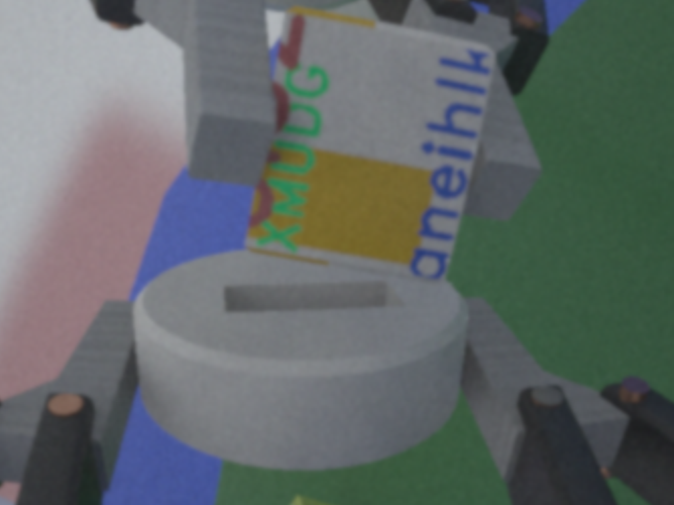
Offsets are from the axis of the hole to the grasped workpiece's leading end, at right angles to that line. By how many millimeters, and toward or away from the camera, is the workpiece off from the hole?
20 mm toward the camera.
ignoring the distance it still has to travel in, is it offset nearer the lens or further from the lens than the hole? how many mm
nearer the lens, 20 mm
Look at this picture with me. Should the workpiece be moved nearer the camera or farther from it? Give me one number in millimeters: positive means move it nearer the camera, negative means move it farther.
-20 mm
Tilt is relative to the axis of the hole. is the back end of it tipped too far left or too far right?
right
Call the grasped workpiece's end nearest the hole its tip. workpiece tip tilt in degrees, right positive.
-10
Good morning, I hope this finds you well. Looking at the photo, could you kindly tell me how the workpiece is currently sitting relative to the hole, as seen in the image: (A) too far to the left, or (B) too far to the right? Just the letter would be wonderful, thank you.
B
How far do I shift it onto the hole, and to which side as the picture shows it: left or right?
4 mm to the left
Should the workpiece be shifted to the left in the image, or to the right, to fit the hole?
It should be shifted to the left.
